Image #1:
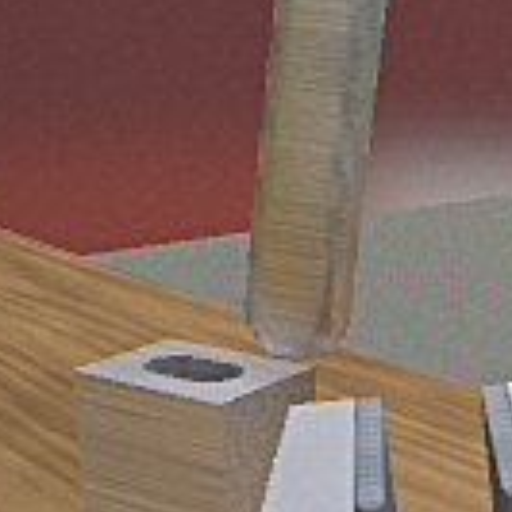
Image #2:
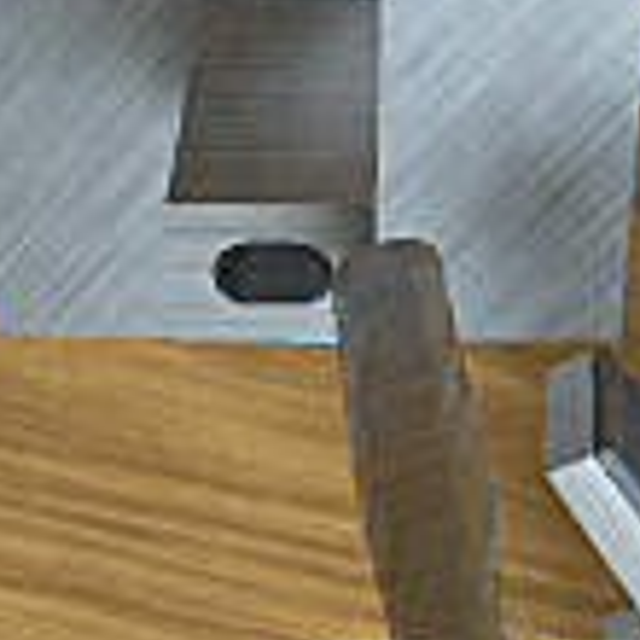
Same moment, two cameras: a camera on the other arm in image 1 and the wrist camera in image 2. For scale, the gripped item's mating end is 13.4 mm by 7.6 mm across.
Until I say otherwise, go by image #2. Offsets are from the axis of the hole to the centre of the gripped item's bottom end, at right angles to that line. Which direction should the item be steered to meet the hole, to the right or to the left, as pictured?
It should be steered to the left.

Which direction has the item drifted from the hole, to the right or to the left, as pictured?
It has drifted to the right.

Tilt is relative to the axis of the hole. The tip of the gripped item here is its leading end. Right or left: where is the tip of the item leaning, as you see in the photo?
left

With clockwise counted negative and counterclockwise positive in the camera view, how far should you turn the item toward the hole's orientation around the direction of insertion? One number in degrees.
-18°

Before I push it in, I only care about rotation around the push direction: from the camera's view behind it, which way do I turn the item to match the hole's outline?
Clockwise

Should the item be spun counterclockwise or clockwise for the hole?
Clockwise

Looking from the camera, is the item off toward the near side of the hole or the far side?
Near side

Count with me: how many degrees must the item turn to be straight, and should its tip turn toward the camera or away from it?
4 degrees, toward the camera.

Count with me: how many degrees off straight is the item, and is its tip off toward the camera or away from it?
4 degrees, away from the camera.

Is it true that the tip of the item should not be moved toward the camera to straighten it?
No
